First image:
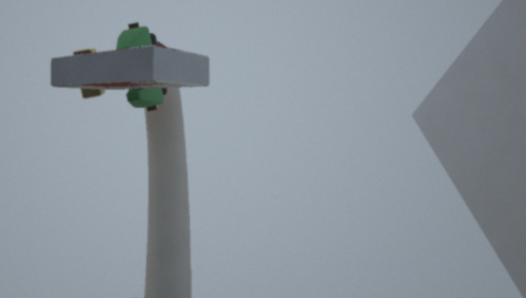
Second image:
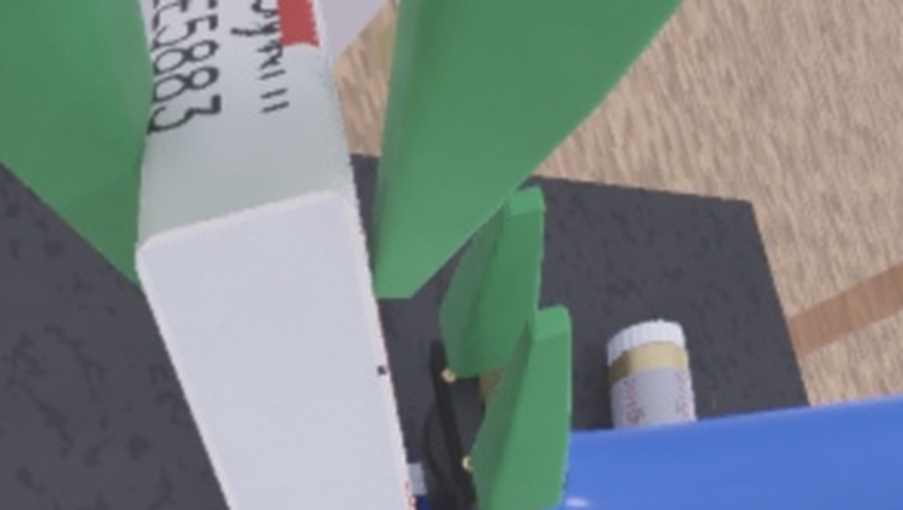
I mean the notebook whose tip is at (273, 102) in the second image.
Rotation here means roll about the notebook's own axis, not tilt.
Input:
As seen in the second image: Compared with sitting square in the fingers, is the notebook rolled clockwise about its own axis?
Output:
No
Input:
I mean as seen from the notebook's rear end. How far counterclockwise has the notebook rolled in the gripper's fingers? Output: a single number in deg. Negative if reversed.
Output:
14
